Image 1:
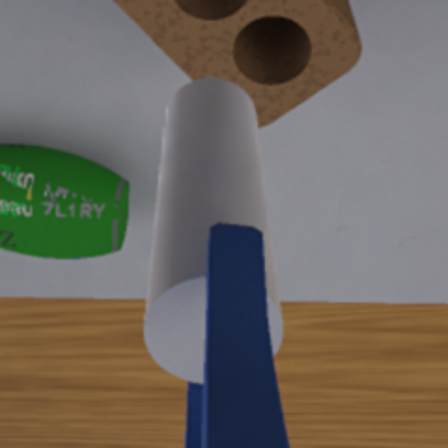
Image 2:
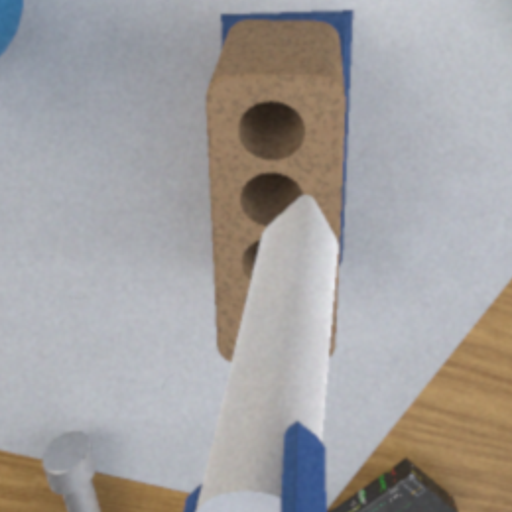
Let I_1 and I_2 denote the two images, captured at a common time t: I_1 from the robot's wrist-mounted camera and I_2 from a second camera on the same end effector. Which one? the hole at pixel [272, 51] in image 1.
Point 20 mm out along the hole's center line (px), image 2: (267, 166)
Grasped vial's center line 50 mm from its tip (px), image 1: (211, 202)

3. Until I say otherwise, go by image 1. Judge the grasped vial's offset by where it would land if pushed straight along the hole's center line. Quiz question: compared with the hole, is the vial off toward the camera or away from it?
Toward it

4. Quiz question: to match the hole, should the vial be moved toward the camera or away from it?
Away from it
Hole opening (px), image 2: (271, 131)
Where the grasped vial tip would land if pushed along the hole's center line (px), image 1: (211, 45)
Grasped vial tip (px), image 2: (306, 202)

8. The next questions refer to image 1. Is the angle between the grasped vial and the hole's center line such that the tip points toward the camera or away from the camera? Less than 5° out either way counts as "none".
Away

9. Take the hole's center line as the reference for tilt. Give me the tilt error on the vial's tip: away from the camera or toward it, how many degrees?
Away from the camera, 6°
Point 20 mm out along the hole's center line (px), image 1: (276, 92)

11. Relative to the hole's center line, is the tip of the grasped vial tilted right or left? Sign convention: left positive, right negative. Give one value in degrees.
+1

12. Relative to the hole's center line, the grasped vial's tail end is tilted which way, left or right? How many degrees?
Right, 1°
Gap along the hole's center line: 20 mm
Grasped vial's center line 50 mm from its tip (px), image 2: (281, 354)
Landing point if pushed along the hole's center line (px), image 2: (307, 164)
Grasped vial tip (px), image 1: (210, 85)

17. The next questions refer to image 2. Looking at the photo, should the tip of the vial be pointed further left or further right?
It should be pointed further left.

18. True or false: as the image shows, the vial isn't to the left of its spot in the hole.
True

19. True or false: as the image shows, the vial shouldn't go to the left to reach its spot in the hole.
False
